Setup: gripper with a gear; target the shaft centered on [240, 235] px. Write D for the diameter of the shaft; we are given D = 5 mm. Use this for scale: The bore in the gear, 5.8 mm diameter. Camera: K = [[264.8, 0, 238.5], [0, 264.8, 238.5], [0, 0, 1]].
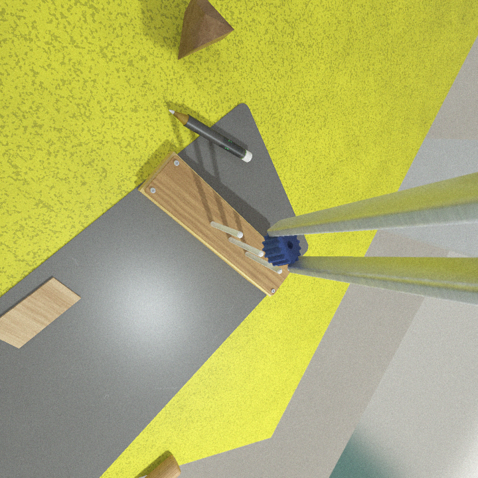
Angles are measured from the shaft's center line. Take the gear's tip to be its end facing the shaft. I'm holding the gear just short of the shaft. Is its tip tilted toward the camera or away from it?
Toward the camera.

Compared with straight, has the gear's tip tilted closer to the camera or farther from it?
Closer to the camera.

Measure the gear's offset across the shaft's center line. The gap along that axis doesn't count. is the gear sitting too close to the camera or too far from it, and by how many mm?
too far from the camera, 11.0 mm

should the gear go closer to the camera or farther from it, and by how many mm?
closer to the camera, 11.0 mm

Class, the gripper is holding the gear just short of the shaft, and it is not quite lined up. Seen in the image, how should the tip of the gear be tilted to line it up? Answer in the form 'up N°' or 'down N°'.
up 27.9°

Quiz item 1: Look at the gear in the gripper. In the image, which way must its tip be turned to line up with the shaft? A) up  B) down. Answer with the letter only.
A
